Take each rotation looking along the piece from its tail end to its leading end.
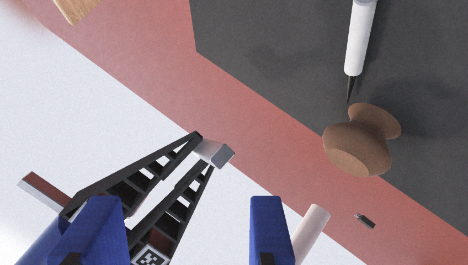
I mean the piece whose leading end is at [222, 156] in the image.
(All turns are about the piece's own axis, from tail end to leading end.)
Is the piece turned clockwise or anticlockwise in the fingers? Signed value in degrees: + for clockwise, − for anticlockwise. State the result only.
-4
